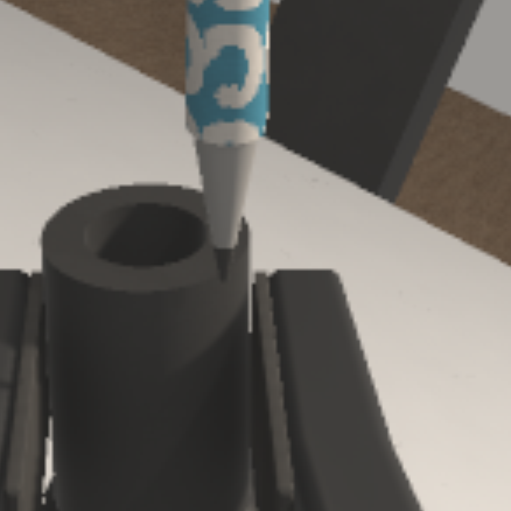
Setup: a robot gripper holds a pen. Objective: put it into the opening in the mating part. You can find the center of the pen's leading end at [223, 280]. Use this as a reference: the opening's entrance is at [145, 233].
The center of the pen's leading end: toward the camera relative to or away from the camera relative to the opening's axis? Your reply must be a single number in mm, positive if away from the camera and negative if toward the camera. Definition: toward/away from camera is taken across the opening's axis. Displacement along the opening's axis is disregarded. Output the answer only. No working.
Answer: -15
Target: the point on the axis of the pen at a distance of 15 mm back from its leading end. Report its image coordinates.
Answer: [225, 145]
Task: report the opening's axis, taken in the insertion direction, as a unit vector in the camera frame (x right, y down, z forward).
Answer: [0.03, 0.96, 0.29]
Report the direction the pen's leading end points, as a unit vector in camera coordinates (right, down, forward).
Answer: [0.00, 0.95, 0.32]
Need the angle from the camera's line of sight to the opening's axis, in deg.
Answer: 60
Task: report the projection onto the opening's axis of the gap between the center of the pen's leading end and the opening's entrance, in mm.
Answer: 3
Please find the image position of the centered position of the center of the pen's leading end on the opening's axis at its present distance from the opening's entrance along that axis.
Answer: [144, 205]
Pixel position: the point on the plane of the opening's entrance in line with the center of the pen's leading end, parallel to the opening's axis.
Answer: [224, 310]
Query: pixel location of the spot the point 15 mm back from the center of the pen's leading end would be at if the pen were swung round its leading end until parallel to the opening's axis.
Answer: [222, 143]
